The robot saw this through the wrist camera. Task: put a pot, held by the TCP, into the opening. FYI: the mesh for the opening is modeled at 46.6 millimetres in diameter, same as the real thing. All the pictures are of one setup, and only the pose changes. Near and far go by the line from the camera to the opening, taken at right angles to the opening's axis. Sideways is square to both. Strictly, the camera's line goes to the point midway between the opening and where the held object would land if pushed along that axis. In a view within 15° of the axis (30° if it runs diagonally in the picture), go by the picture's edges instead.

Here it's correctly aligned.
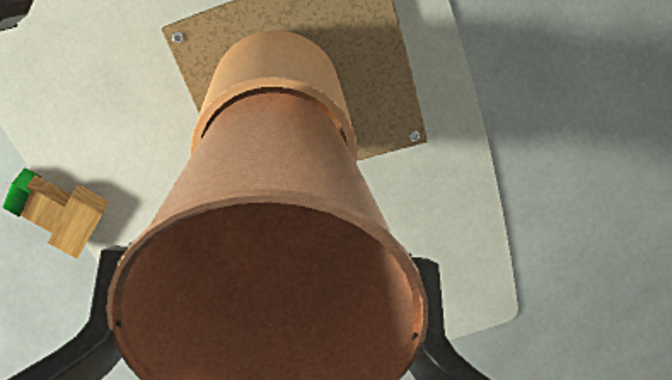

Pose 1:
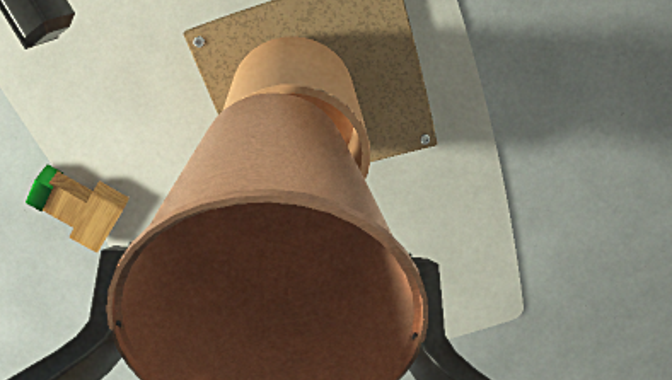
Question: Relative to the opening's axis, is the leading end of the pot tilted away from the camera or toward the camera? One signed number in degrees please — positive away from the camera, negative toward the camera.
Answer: 1
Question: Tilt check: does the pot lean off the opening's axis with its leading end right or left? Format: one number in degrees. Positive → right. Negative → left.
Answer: -1
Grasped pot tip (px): (273, 160)
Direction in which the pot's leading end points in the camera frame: [0.05, -0.61, 0.79]

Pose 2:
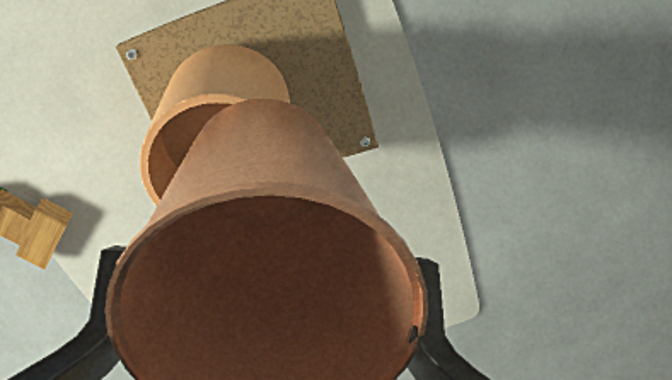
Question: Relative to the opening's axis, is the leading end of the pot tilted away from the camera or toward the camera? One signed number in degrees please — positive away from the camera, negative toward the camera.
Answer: 2
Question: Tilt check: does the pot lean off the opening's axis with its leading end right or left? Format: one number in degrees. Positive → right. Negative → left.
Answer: 0
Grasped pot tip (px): (262, 166)
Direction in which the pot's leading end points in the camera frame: [0.01, -0.58, 0.81]

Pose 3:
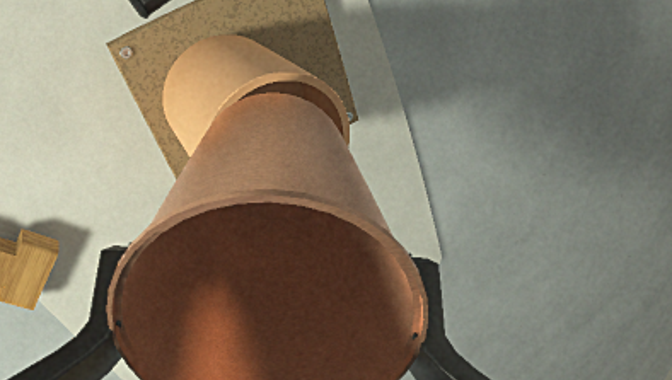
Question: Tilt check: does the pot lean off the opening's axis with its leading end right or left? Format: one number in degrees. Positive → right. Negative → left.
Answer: 18
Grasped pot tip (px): (273, 160)
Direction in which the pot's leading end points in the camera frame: [0.05, -0.61, 0.79]

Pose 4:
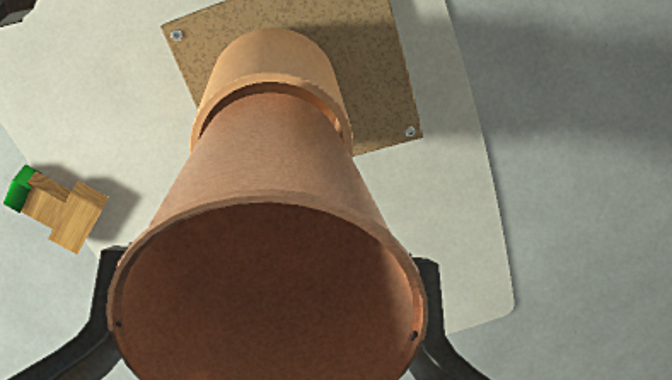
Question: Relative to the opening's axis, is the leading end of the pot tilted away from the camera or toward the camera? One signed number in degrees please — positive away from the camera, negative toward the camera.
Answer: 0
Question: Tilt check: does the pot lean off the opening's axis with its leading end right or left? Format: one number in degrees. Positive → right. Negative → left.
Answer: 0
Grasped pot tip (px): (271, 160)
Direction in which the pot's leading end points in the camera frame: [0.04, -0.61, 0.79]

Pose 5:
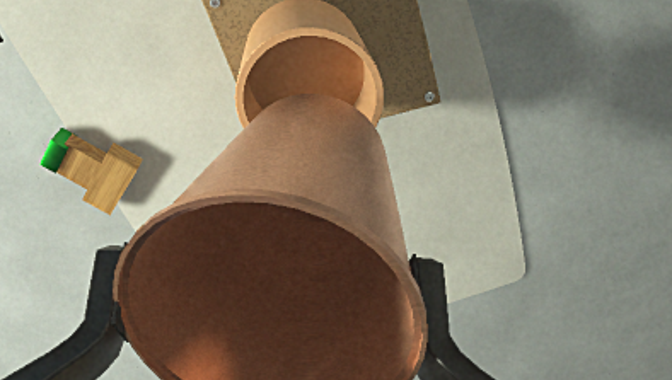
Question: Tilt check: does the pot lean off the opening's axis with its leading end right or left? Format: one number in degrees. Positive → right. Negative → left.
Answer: 10
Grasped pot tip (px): (313, 161)
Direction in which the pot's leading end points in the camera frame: [0.23, -0.60, 0.76]

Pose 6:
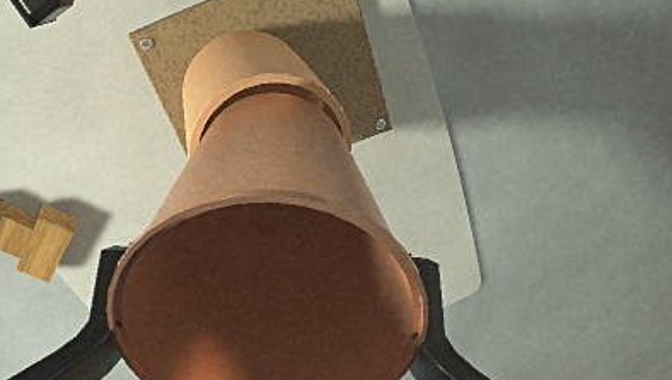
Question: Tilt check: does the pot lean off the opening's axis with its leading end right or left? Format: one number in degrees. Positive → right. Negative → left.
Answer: 11
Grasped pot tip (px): (273, 160)
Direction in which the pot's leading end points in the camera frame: [0.05, -0.61, 0.79]

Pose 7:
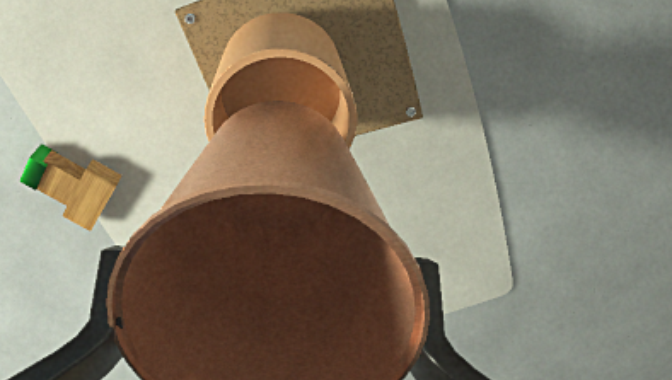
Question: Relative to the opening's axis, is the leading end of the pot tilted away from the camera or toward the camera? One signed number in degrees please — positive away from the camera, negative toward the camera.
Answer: 3
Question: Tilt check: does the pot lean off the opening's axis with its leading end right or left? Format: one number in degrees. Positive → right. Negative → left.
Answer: 1
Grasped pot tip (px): (278, 169)
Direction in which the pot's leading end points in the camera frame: [0.08, -0.57, 0.82]
